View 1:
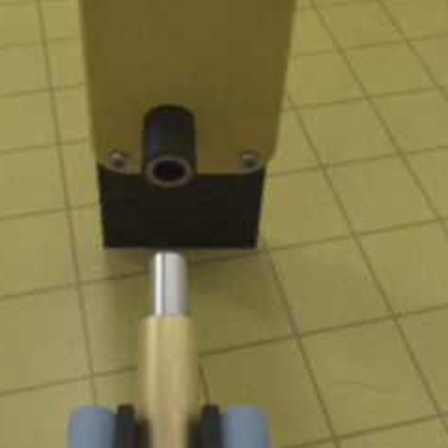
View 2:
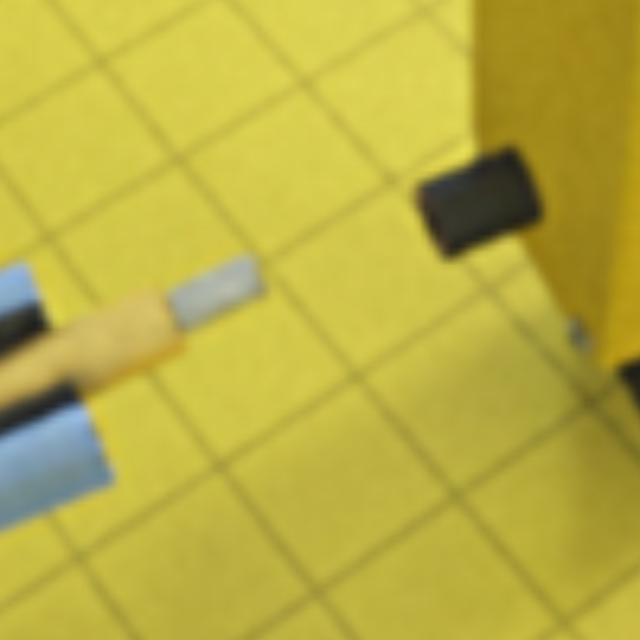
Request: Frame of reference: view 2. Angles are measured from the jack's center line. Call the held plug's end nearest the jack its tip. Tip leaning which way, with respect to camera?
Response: Toward the camera.

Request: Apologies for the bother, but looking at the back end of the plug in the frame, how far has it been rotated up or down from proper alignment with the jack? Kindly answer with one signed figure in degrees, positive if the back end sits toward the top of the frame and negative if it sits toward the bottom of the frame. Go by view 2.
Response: -4°

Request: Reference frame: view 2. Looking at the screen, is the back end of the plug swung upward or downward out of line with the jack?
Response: downward

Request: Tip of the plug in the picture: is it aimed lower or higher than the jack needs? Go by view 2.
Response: higher

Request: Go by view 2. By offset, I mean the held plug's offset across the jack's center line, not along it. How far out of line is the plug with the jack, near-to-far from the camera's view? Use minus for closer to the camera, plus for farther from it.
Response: -2.9 mm

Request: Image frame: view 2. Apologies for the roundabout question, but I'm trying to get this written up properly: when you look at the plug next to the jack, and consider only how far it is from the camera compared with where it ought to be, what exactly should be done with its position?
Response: Move it farther from the camera

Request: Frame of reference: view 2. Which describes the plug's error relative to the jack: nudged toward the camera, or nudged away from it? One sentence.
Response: It's nudged toward the camera.

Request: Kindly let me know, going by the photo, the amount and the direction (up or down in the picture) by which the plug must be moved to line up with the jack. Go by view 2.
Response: Down, 1.9 mm

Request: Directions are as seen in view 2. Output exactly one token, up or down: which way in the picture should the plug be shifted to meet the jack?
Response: down

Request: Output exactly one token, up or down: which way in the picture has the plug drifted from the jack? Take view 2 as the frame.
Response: up
